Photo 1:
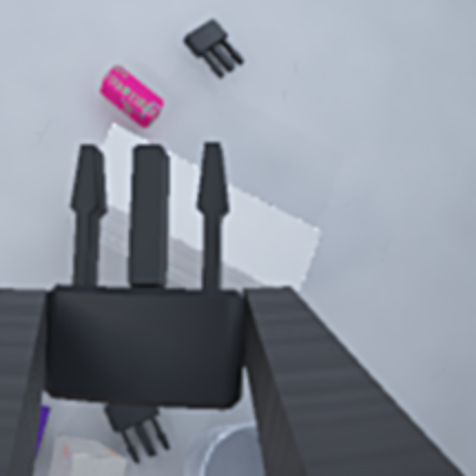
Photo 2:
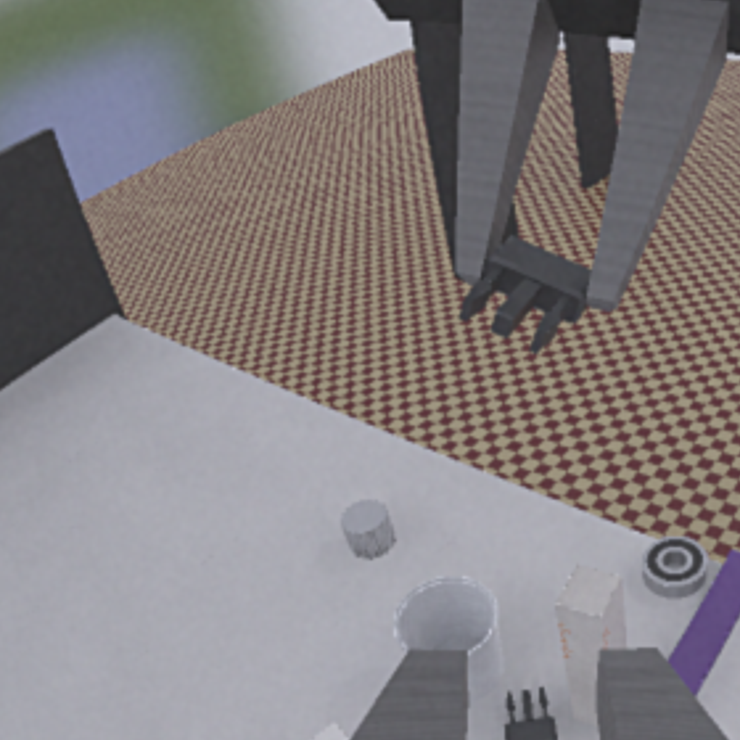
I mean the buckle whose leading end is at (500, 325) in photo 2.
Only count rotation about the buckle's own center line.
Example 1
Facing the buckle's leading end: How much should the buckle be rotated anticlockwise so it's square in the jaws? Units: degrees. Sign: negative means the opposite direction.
+13
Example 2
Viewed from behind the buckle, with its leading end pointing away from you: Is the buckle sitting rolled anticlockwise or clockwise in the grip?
anticlockwise
